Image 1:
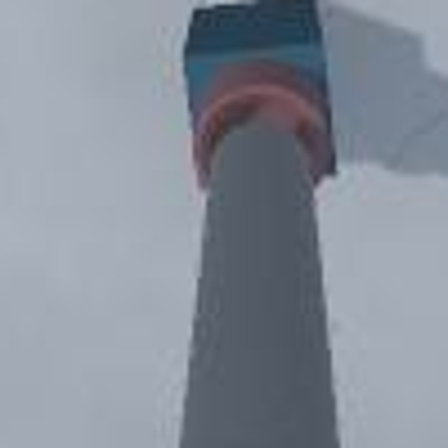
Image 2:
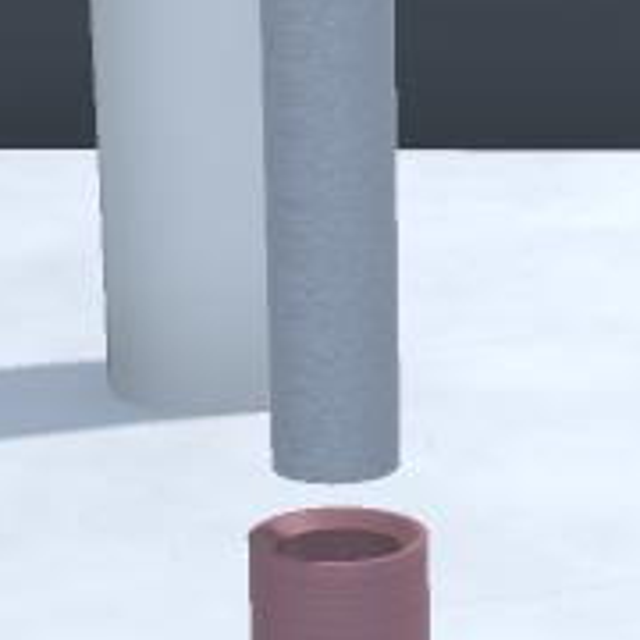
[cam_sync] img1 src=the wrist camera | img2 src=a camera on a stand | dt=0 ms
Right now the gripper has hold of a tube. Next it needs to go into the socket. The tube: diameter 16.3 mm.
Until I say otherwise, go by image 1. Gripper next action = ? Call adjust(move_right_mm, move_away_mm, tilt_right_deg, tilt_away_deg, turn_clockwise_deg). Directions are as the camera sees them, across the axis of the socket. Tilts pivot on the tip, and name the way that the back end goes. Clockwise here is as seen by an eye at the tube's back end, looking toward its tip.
adjust(0.0, -0.1, 0, 0, 0)
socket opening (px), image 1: [260, 151]
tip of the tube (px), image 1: [260, 170]
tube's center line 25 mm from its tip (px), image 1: [260, 225]
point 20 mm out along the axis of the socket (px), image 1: [261, 191]
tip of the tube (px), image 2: [335, 464]
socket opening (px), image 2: [338, 535]
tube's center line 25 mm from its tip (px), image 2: [332, 271]
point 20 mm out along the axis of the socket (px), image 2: [335, 383]
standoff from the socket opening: 9.4 mm
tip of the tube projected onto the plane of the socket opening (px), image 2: [337, 535]
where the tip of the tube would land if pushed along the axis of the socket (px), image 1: [260, 152]
